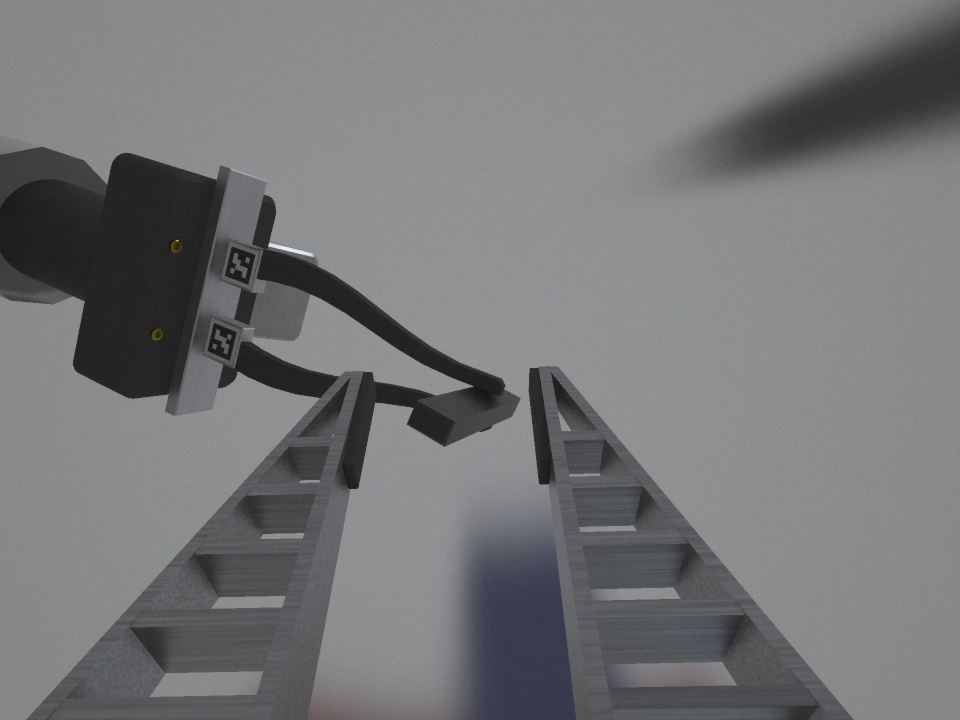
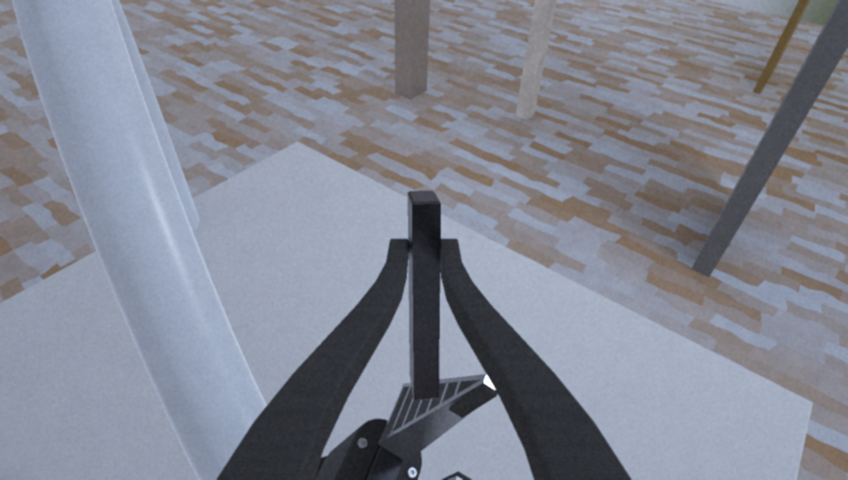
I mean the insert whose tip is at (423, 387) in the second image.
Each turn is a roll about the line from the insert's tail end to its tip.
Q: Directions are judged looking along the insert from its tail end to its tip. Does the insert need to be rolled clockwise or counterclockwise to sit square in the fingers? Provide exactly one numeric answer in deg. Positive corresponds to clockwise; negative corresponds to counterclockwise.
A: 7.0
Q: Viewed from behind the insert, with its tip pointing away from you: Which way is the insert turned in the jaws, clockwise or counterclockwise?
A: Counterclockwise
